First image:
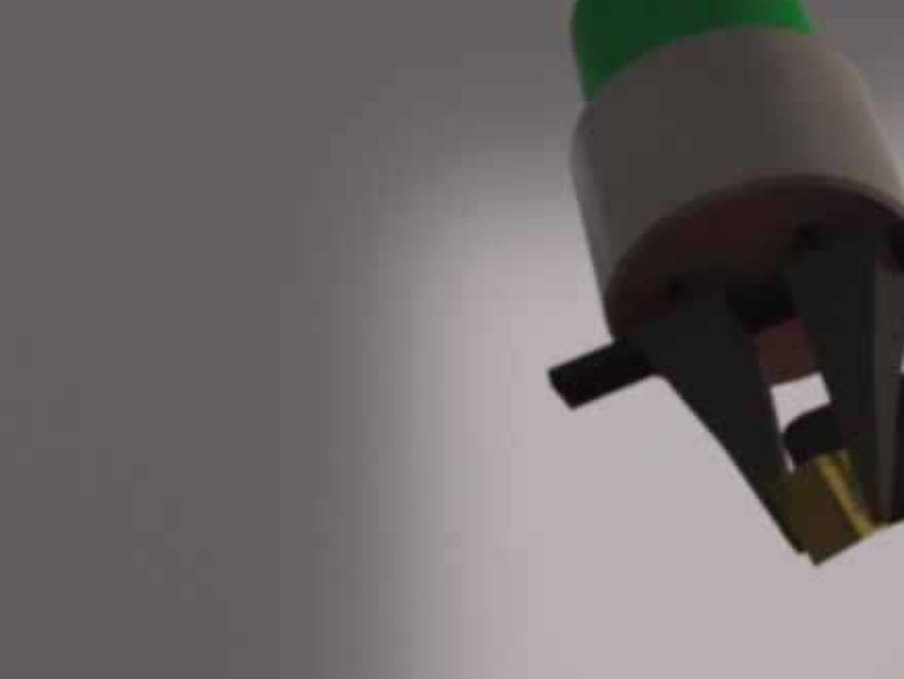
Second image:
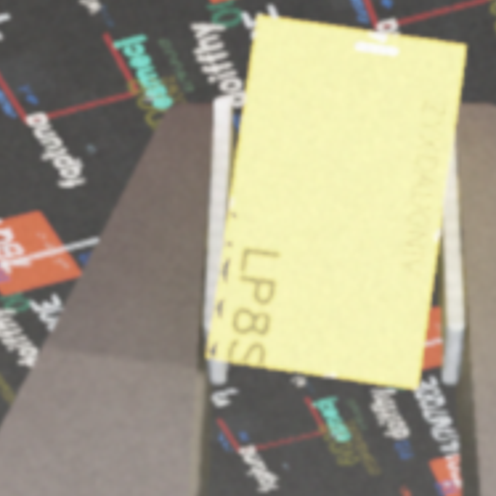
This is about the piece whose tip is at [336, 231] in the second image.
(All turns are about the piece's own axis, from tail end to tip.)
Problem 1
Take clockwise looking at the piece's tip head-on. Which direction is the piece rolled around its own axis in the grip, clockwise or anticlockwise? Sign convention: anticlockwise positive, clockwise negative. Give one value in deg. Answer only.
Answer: 8.3

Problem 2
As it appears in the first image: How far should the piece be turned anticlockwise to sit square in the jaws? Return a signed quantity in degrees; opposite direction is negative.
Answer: -8.3

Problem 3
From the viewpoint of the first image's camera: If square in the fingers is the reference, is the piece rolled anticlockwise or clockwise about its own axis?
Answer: Anticlockwise

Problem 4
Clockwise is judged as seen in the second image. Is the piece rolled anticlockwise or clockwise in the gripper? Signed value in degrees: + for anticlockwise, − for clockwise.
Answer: -8.3
